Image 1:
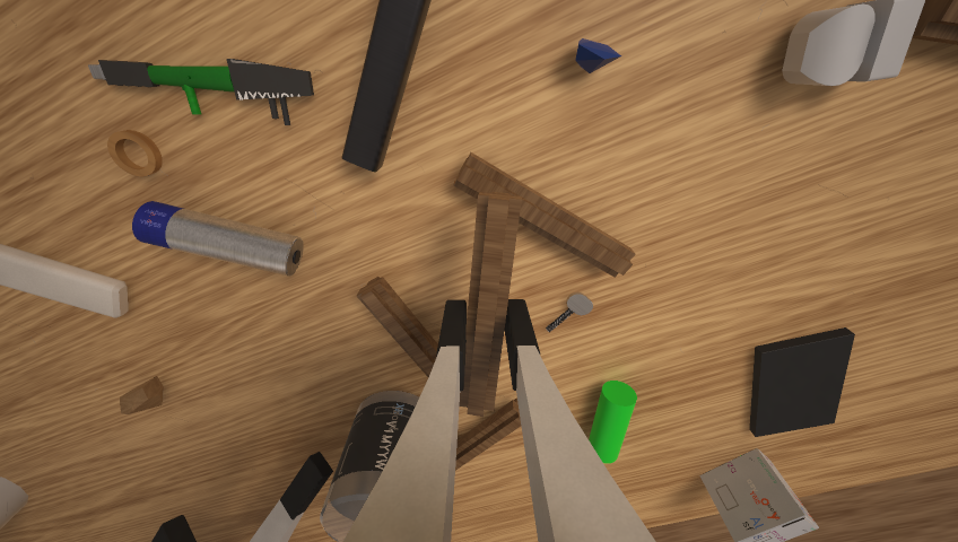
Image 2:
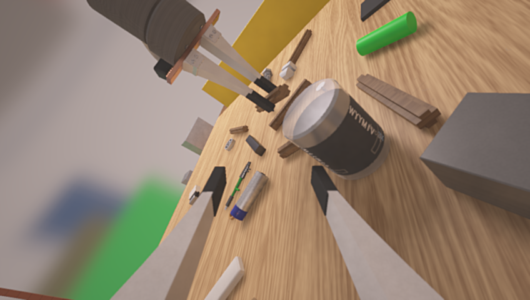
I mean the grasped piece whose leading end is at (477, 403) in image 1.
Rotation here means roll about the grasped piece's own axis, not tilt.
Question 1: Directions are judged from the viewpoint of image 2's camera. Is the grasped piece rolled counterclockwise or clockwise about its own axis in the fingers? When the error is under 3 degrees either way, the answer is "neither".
counterclockwise
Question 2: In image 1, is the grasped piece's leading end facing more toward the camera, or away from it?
away
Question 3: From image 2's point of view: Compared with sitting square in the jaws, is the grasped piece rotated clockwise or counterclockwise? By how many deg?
7 degrees counterclockwise
